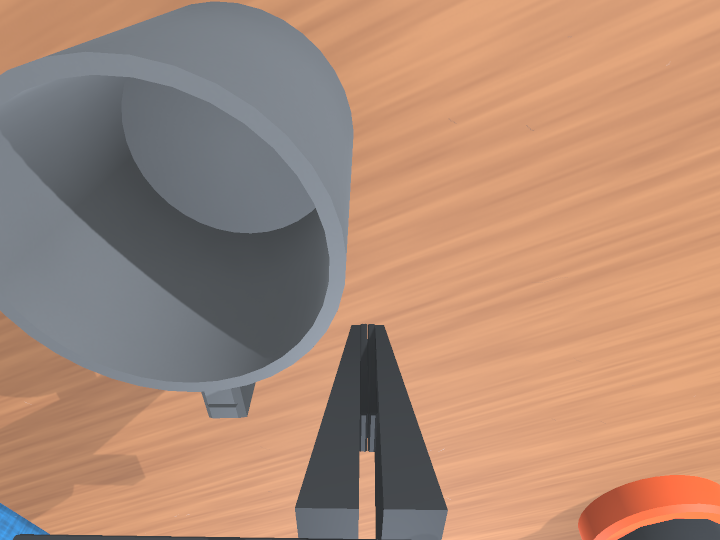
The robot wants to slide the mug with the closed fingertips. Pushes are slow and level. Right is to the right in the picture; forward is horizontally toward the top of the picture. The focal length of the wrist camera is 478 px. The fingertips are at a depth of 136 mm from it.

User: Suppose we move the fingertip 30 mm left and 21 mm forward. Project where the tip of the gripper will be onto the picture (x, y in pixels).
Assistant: (253, 282)

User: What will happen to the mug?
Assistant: It slides along with almost no turn.

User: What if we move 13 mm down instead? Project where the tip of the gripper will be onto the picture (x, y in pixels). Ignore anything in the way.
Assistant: (367, 312)

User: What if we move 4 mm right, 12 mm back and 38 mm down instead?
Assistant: (376, 295)
